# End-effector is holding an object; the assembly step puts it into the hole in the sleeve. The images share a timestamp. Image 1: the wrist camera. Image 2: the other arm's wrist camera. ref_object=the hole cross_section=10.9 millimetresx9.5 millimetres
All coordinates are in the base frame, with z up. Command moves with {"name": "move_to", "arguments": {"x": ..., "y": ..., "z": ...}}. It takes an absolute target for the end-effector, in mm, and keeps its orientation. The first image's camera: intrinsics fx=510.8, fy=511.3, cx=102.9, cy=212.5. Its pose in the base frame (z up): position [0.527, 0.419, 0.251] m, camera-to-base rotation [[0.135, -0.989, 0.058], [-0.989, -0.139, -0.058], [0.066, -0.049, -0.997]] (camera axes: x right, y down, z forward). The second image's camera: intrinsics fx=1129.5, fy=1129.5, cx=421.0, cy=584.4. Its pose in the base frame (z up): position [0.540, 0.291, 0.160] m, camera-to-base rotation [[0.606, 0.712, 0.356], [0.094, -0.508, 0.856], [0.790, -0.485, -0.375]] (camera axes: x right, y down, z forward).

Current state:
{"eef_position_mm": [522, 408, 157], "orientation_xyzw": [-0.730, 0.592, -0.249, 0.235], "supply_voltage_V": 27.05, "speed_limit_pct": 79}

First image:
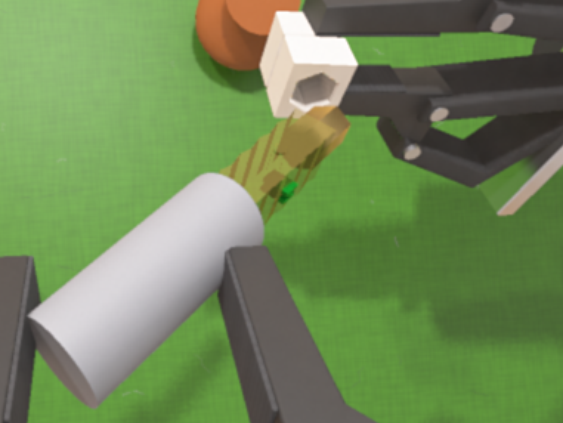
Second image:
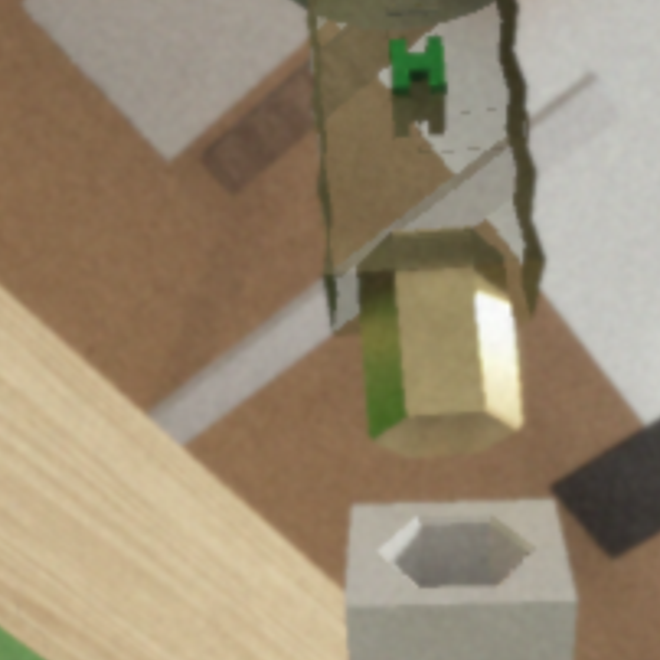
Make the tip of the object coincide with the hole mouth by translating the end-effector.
{"name": "move_to", "arguments": {"x": 531, "y": 410, "z": 151}}
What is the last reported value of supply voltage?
27.05 V
